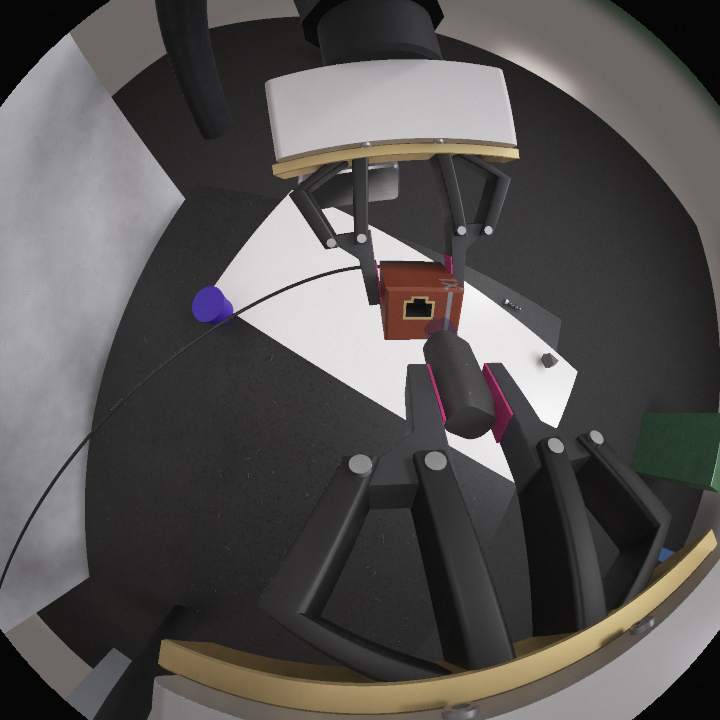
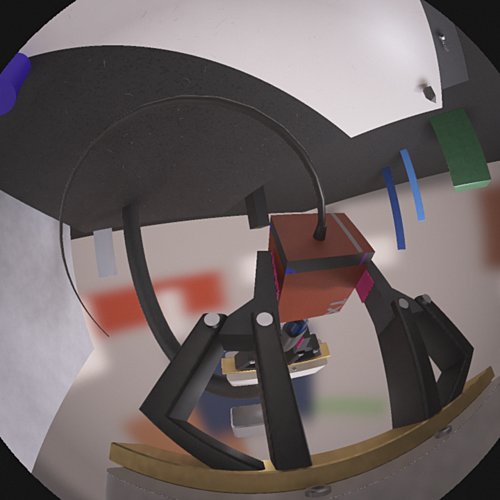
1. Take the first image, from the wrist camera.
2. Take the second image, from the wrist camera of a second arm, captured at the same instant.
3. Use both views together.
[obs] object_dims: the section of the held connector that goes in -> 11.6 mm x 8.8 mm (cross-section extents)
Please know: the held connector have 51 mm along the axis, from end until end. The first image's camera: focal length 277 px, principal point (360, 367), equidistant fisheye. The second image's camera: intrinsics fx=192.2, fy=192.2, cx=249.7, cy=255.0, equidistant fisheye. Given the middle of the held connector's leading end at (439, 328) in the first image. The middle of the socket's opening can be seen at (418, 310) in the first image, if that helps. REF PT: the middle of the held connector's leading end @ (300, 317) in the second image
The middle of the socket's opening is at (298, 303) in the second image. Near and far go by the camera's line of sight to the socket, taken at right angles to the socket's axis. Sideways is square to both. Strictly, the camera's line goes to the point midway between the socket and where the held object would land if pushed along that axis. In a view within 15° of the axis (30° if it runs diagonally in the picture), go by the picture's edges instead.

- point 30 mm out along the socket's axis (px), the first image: (432, 345)
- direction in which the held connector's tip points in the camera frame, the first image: [0.06, -0.61, 0.79]
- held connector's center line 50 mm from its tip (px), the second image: (285, 343)
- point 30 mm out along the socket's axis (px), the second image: (289, 326)
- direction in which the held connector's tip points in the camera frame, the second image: [0.04, -0.72, -0.69]
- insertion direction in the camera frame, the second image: [-0.01, -0.72, -0.69]
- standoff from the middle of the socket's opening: 18 mm
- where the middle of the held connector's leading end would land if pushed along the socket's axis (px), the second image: (307, 302)
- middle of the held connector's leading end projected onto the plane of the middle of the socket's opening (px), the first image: (430, 309)

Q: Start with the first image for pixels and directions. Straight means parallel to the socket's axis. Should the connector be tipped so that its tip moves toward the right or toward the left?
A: Its tip should move toward the left.

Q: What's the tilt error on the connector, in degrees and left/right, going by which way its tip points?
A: 3° right

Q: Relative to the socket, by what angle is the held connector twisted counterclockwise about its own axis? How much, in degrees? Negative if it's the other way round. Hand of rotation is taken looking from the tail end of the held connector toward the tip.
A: -29

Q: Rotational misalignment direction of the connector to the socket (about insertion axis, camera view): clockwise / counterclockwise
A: clockwise
